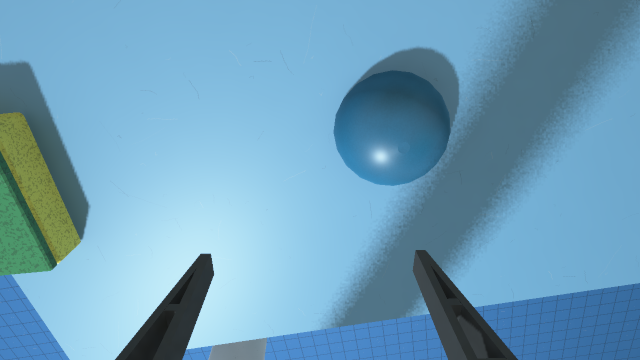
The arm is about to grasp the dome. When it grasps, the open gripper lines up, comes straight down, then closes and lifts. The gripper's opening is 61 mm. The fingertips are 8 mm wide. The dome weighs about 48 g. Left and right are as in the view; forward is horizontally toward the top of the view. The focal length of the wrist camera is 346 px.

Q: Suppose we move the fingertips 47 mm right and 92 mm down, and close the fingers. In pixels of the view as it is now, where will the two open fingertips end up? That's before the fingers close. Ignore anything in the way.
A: (342, 155) and (453, 153)

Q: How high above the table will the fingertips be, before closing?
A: 22 mm

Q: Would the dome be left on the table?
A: Yes

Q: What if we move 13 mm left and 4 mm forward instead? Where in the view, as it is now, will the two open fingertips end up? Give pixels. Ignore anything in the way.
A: (168, 254) and (373, 251)

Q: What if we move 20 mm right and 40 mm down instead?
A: (287, 200) and (436, 198)

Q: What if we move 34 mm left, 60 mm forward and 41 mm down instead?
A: (118, 42) and (301, 42)
